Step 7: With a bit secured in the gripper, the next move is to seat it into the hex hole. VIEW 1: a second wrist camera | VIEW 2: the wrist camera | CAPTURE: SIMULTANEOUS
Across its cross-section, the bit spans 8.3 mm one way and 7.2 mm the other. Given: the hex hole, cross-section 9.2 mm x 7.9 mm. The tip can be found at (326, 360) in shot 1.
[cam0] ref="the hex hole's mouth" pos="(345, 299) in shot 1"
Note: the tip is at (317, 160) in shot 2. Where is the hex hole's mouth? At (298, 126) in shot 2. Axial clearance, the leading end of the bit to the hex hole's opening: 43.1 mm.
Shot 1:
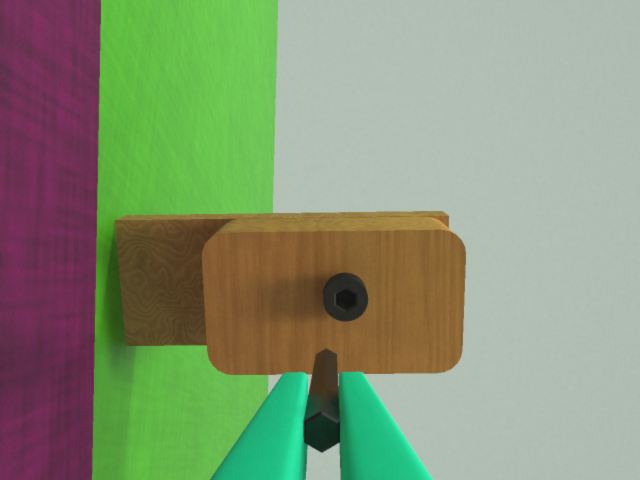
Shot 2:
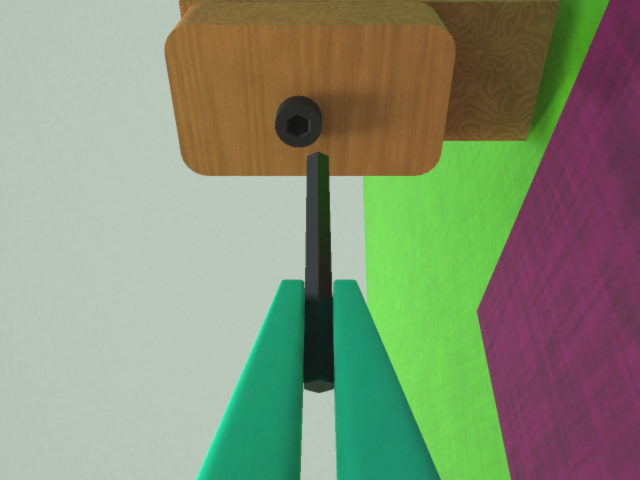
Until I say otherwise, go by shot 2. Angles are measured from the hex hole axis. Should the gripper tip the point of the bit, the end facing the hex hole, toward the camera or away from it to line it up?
Away from it
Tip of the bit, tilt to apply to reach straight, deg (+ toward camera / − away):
-14°
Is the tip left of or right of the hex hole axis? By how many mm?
7 mm right
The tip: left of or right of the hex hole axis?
right
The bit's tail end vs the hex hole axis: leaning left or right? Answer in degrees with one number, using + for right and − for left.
+1
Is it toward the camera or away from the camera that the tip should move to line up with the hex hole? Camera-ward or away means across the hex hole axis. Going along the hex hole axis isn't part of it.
away
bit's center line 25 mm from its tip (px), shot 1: (325, 375)
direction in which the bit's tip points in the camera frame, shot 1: [0.02, 0.04, 1.00]
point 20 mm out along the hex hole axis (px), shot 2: (296, 149)
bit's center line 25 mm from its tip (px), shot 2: (318, 215)
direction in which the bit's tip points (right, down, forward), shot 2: [-0.01, -0.76, 0.65]
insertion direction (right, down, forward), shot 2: [0.00, -0.59, 0.81]
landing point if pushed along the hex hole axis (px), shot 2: (318, 108)
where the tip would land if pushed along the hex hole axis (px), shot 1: (326, 317)
